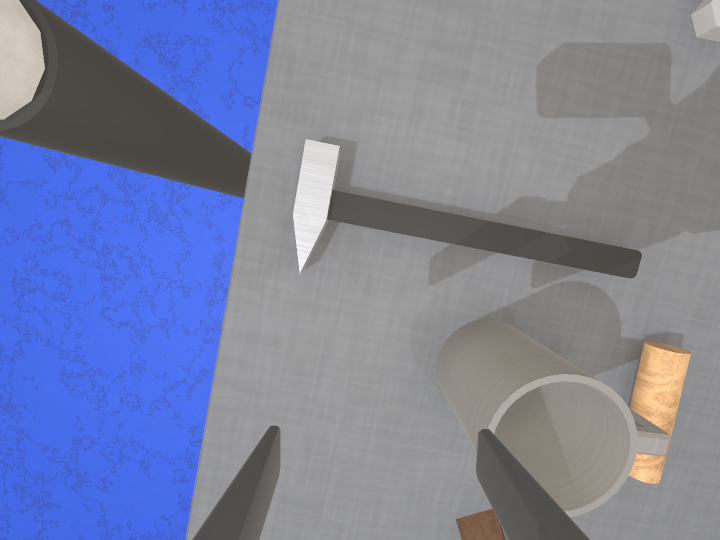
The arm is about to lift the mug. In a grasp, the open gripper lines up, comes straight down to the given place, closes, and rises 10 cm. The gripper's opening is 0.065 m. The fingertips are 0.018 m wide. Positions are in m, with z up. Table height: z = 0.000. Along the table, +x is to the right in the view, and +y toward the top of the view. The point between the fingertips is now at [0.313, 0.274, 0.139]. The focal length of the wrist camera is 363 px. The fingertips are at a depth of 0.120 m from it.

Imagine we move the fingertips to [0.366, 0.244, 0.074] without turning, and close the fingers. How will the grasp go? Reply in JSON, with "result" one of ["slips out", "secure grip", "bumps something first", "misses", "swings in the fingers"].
{"result": "secure grip"}

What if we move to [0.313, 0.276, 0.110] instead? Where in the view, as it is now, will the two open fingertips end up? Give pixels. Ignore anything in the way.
[294, 399] and [453, 401]

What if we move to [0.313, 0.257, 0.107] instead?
[296, 439] and [450, 441]

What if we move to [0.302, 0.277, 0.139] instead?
[248, 439] and [446, 442]

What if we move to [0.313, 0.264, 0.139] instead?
[281, 475] and [475, 478]
